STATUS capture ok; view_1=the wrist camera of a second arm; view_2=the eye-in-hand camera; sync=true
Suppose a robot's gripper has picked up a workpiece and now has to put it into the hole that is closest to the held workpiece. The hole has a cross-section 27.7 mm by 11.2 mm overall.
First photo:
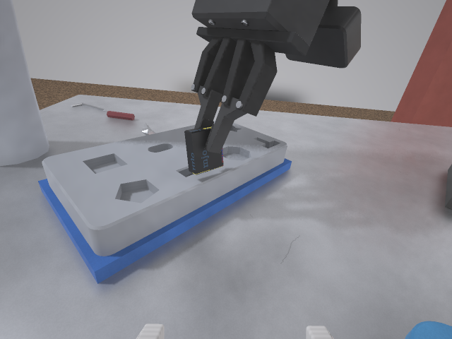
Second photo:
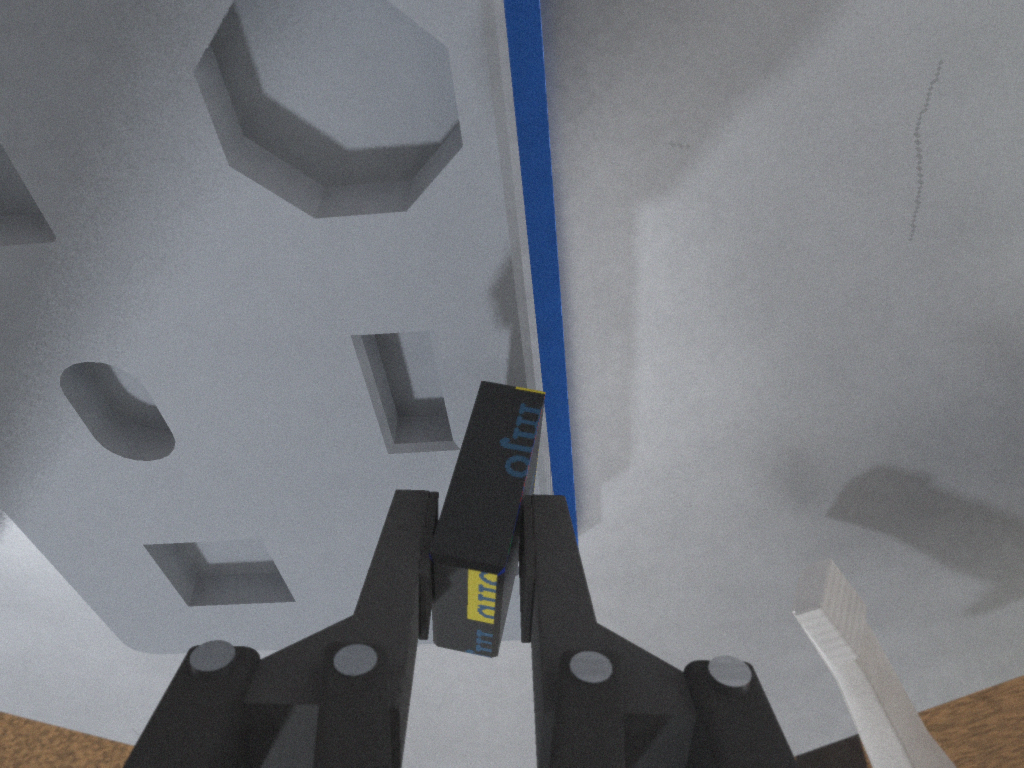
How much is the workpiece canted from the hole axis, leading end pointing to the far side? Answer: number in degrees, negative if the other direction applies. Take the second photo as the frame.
-2
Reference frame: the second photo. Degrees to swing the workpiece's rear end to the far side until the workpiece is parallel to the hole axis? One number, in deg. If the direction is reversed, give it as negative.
-2
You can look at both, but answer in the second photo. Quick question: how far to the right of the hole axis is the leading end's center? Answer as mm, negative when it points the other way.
17.7
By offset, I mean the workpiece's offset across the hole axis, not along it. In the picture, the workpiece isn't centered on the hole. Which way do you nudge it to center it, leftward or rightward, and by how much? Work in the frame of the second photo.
Leftward, 17.7 mm
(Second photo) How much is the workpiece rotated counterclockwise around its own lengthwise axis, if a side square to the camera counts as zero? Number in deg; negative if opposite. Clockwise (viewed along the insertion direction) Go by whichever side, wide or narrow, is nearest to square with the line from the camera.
6
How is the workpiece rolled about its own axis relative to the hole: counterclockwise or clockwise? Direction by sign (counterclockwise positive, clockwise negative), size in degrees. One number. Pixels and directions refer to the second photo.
-8
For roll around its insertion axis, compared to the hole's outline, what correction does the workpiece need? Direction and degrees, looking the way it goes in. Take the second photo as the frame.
Counterclockwise 8°
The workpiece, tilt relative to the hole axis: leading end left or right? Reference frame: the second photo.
Right
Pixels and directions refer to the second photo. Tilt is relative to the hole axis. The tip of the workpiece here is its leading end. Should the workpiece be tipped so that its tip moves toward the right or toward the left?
Its tip should move toward the left.
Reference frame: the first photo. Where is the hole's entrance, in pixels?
(194, 168)
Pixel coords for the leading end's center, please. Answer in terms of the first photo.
(206, 169)
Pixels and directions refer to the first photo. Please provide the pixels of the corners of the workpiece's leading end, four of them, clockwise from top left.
(190, 172), (216, 164), (222, 166), (196, 175)
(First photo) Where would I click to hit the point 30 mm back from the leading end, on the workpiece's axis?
(203, 132)
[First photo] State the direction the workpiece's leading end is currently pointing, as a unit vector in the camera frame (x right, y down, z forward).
[0.04, 0.93, 0.37]
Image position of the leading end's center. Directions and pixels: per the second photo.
(510, 435)
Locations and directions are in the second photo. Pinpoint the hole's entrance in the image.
(409, 396)
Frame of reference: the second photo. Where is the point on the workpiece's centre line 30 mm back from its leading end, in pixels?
(469, 593)
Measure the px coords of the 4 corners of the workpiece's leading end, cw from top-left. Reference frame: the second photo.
(488, 381), (540, 390), (530, 484), (484, 475)
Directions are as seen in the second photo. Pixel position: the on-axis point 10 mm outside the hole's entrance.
(403, 440)
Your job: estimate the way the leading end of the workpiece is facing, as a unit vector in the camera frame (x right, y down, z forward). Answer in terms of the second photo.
[0.19, -0.72, 0.67]
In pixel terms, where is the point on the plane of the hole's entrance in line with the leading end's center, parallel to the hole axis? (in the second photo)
(510, 401)
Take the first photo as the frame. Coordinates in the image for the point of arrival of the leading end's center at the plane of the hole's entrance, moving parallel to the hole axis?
(206, 177)
